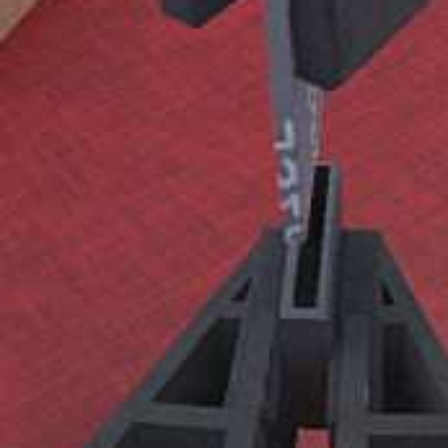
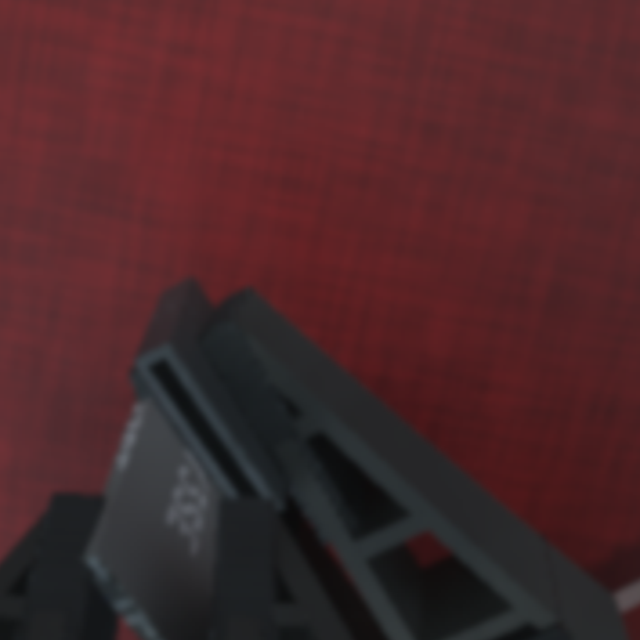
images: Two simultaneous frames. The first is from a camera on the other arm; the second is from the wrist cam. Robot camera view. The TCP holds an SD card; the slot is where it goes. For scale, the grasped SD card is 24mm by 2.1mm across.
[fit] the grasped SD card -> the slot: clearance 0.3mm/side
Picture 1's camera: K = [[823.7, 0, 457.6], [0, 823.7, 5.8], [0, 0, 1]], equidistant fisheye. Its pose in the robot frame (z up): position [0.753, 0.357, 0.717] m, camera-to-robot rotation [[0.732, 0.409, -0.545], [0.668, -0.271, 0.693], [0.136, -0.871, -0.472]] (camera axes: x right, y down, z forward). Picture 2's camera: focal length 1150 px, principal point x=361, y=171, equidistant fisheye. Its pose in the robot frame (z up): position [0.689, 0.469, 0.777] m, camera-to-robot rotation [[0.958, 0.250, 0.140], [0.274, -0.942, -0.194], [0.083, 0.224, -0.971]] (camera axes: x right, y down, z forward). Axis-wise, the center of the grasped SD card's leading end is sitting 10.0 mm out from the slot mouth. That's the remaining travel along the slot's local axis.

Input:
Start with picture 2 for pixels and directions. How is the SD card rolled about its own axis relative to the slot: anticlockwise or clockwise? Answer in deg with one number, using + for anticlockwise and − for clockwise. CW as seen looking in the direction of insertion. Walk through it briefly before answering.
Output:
Across its leading end, its midline runs from x=192, y=483 to x=206, y=476
Matched to the slot, that would run from x=192, y=483 to x=206, y=476
So it's rolled about 0°
Final answer: 0

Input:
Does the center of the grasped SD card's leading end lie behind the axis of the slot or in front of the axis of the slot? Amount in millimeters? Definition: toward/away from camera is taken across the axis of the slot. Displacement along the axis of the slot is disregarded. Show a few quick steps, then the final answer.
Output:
Picture 2: leading end at x=199, y=480, slot at x=209, y=438
Picture 1: leading end at x=306, y=168, slot at x=312, y=230
Let g be the gap along the axis, d the offset away from picture 2's camera, and s the offset to the right in picture 2
s ≈ -0.1 mm
In picture 2 it looks 5.1 mm out along the axis: 0.5 g + 0.87 d = 5.1
In picture 1 it looks 7.1 mm out along the axis: 0.72 g - 0.43 d - 0.55 s = 7.1
Solving: g = 9.9 mm, d = 0.2 mm
Final answer: 0.2 mm behind

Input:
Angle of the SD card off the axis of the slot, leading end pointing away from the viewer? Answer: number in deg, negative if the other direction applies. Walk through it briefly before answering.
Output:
Leading end at x=199, y=480
20 mm back along its center line: x=176, y=578
If it were straight, that would be at x=176, y=578
The difference has a component of 0.1 px toward the viewer
At about 7.64 px/mm, that's 0.1 / 7.64 = 0.0 mm
Its back end leans asin(0.0 / 20) = 0° that way
Final answer: 0

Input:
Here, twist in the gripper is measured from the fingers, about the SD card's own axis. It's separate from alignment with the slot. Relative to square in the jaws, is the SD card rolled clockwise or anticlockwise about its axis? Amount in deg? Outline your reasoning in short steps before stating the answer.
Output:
Across its leading end, its midline runs from x=192, y=483 to x=206, y=476
Square in the fingers, that would run from x=190, y=479 to x=208, y=480
So it's rolled about 32° anticlockwise
Final answer: 32 deg anticlockwise

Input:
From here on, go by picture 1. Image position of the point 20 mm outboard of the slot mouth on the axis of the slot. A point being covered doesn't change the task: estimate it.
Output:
x=301, y=95

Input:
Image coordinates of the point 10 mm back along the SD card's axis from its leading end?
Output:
x=300, y=96

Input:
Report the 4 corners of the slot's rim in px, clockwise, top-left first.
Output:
x=309, y=165, x=330, y=165, x=316, y=308, x=291, y=307

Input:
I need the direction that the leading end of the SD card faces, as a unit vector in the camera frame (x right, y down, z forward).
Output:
[-0.05, 0.88, 0.48]

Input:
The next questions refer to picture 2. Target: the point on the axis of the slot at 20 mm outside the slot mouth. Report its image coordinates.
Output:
x=189, y=525

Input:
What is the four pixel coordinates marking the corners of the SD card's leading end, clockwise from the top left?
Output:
x=135, y=404, x=150, y=397, x=260, y=550, x=246, y=556

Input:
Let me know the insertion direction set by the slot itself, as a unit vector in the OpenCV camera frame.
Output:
[-0.01, -0.27, 0.96]

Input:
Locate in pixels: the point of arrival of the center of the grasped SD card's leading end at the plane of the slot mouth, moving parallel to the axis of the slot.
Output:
x=208, y=439

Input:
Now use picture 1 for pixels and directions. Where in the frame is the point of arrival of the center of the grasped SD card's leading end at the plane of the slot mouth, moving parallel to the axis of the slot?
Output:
x=311, y=230
